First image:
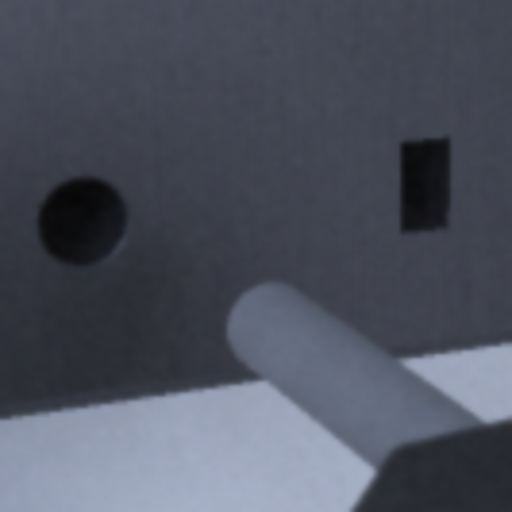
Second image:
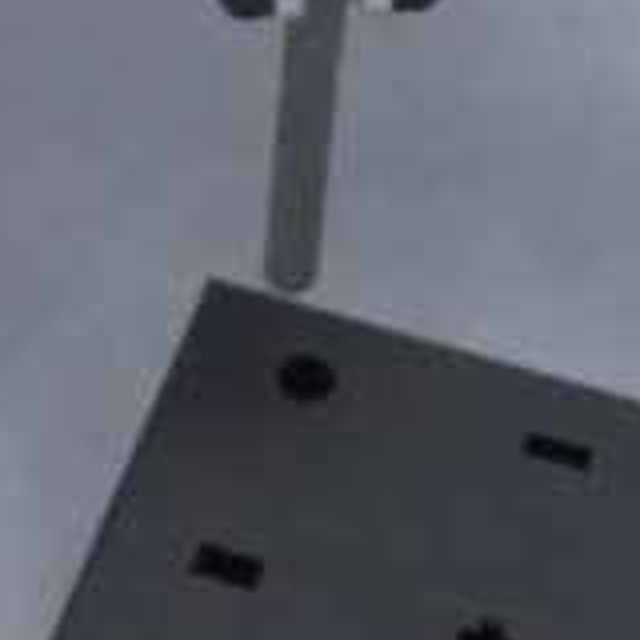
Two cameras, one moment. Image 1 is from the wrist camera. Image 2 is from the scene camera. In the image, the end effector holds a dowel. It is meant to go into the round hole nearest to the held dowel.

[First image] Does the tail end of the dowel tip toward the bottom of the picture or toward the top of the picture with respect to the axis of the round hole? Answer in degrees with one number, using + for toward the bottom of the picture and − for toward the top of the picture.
0
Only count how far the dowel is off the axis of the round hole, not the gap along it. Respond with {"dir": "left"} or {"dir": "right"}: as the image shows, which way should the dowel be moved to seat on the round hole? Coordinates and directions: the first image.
{"dir": "left"}
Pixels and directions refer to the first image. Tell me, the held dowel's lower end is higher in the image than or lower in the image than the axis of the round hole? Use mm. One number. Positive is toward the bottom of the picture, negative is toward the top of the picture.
1
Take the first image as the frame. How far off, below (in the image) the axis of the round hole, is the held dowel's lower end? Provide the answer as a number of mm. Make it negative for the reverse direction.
1
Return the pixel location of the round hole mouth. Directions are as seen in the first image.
[84, 222]
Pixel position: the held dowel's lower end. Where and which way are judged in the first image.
[270, 325]
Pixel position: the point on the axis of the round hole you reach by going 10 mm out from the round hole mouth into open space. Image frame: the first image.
[147, 274]
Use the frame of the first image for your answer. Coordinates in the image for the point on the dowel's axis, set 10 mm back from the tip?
[358, 392]
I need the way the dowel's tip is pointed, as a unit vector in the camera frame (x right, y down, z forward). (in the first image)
[-0.48, -0.32, 0.82]
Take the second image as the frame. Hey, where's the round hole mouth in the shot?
[305, 378]
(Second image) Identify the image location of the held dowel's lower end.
[290, 273]
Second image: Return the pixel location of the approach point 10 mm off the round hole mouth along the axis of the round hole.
[314, 296]
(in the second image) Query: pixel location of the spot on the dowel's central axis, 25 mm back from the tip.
[312, 48]
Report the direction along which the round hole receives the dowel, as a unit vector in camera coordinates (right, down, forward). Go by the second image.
[-0.02, 0.62, 0.78]
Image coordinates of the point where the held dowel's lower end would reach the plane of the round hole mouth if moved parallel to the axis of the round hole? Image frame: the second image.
[276, 408]
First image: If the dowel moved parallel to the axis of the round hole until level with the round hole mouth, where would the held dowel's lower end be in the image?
[153, 237]
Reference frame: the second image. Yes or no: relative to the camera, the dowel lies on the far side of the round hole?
No
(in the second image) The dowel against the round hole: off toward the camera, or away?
toward the camera
